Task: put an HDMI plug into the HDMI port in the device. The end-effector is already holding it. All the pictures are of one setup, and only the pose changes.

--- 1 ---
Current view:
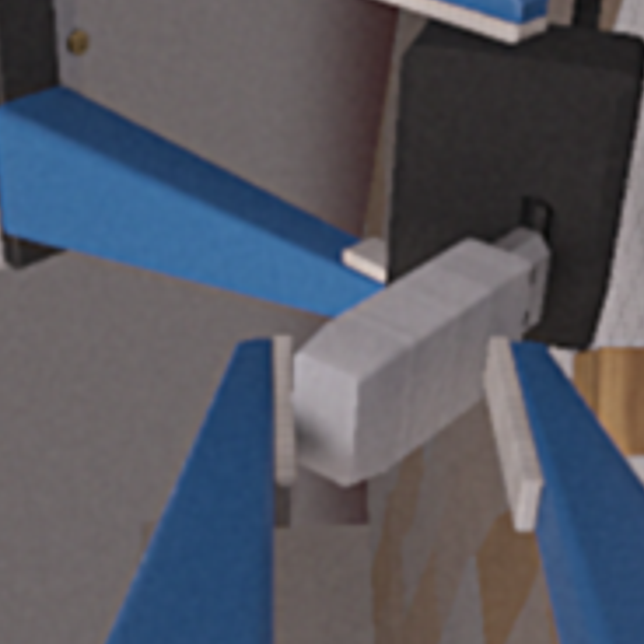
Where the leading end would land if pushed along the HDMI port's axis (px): (532, 273)

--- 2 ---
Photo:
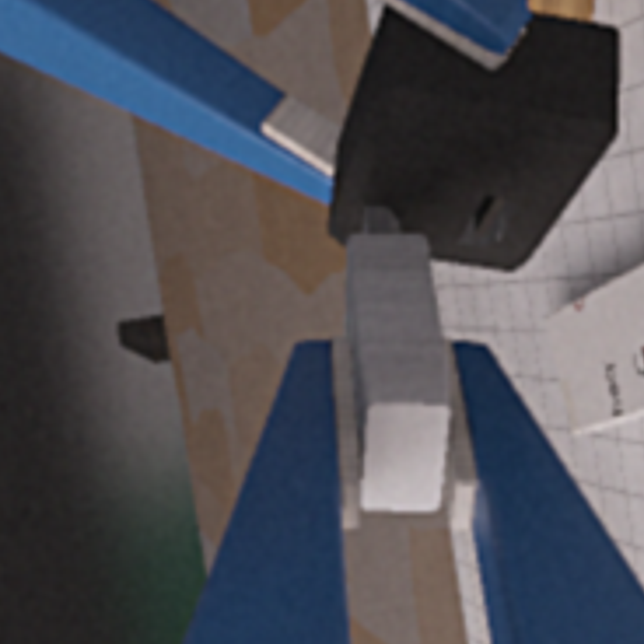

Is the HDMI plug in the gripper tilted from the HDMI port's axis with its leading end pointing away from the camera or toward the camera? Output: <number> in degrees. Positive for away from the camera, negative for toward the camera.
33.3

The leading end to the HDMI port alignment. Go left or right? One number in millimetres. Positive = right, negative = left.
14.1
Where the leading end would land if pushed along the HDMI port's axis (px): (382, 214)

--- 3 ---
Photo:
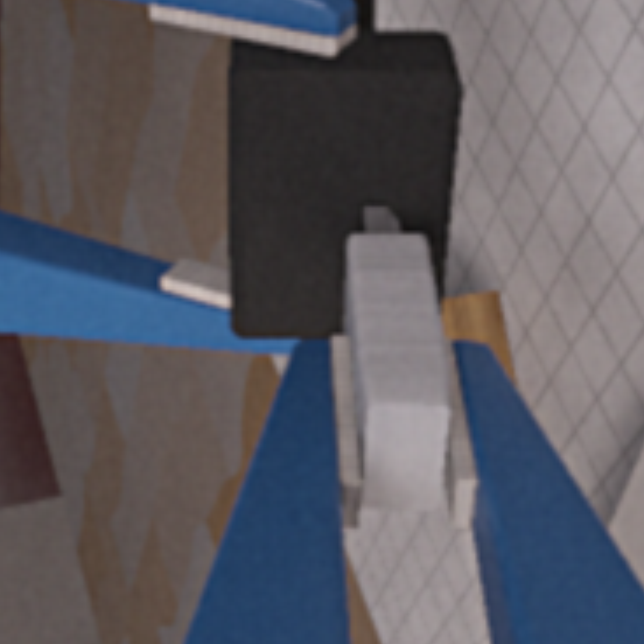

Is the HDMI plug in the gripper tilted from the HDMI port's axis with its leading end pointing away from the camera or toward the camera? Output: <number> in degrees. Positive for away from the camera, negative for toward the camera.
0.0

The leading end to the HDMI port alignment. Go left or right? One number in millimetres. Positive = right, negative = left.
0.0
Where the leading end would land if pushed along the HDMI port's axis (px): (378, 252)

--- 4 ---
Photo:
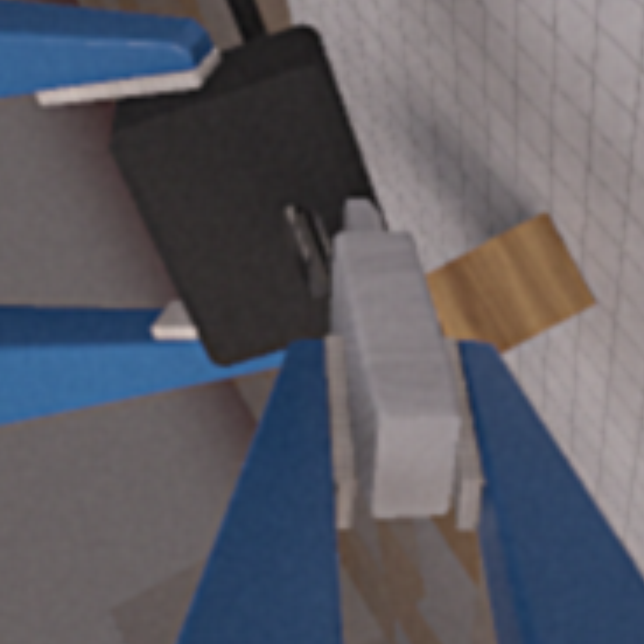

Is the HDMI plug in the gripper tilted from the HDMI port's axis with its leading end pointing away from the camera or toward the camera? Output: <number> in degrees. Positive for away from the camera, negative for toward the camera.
-2.7

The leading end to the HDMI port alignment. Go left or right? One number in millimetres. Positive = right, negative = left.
-6.5
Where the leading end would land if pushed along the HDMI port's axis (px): (358, 234)
